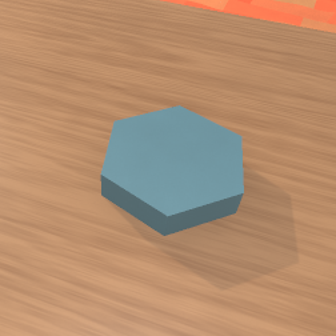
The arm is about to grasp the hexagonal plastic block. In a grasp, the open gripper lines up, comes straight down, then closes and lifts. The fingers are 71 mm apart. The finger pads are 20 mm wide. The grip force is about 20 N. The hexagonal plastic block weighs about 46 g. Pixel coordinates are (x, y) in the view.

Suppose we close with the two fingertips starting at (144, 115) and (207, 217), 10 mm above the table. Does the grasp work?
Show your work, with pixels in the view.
Way in: clear.
The fingers overlap it by 5 mm from their tips.
Width at the pads: 62 mm
Once gripped, the pads press on it head-on.
Weight: about 46 g
Center of mass: (172, 165), 0 mm horizontally from the middle of where it's gripped
The pads can hold that.
Answer: Yes.
